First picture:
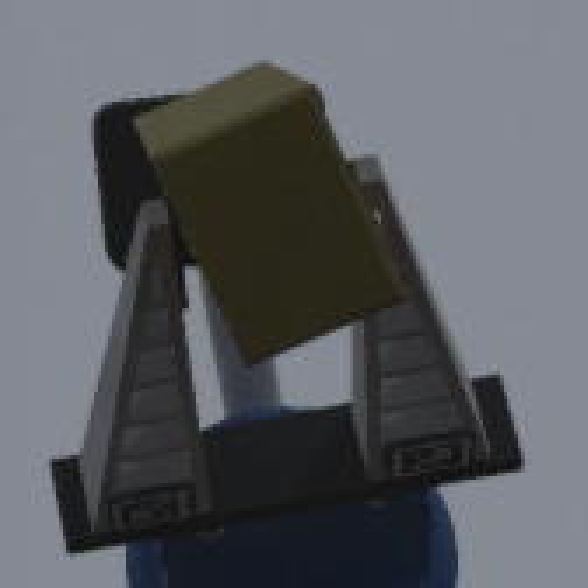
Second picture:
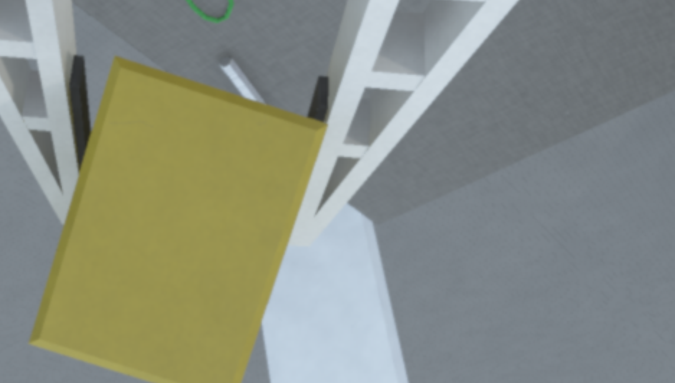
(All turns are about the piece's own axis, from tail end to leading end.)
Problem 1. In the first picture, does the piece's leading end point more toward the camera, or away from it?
toward

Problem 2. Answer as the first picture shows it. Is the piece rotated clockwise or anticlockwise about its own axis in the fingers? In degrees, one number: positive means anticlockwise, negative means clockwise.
12.6

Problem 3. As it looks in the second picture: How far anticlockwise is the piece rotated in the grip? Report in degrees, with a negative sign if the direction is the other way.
-12.6

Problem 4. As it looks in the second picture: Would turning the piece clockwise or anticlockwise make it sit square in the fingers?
anticlockwise

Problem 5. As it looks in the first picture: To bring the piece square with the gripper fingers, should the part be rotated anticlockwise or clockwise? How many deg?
12.6° clockwise
